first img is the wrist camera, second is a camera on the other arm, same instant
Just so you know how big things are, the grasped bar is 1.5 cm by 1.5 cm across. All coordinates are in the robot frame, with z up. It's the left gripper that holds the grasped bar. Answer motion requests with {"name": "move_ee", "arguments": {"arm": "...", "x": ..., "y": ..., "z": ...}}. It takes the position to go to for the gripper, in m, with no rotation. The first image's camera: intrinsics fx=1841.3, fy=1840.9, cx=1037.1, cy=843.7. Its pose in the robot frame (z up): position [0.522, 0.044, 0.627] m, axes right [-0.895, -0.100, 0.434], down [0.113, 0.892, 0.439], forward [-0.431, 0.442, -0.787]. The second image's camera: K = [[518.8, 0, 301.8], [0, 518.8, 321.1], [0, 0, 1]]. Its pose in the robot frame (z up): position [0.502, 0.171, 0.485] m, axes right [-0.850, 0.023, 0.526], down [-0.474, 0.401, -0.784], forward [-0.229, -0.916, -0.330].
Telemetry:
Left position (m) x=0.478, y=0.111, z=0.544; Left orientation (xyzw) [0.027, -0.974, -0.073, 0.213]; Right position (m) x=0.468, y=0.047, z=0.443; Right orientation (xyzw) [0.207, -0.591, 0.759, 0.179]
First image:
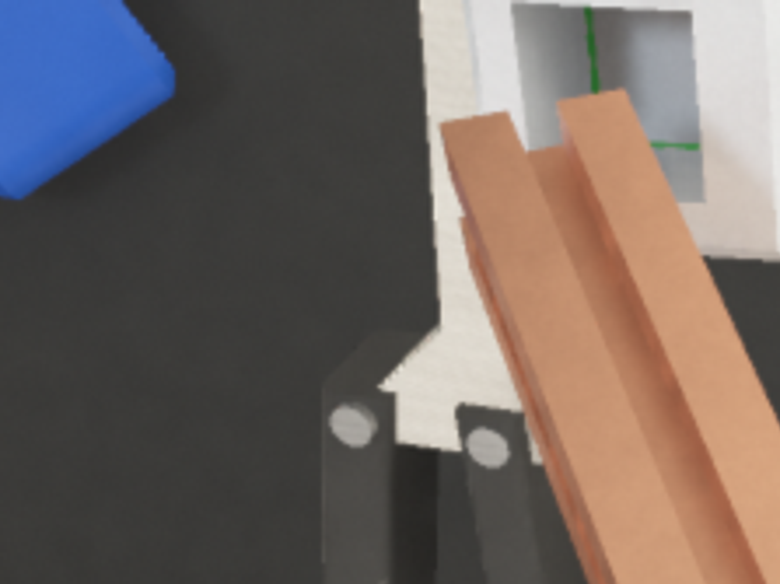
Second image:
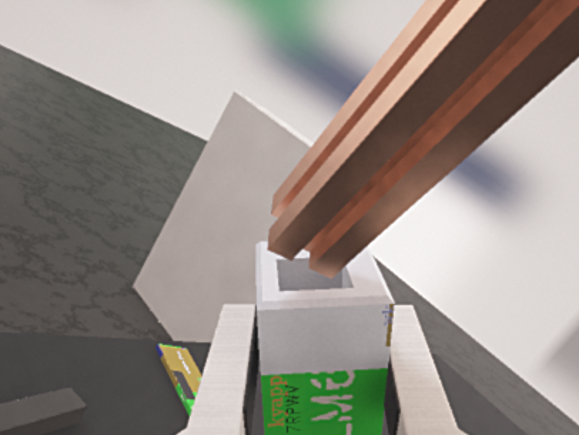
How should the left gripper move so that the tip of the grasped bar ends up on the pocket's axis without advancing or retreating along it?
{"name": "move_ee", "arguments": {"arm": "left", "x": 0.476, "y": 0.107, "z": 0.546}}
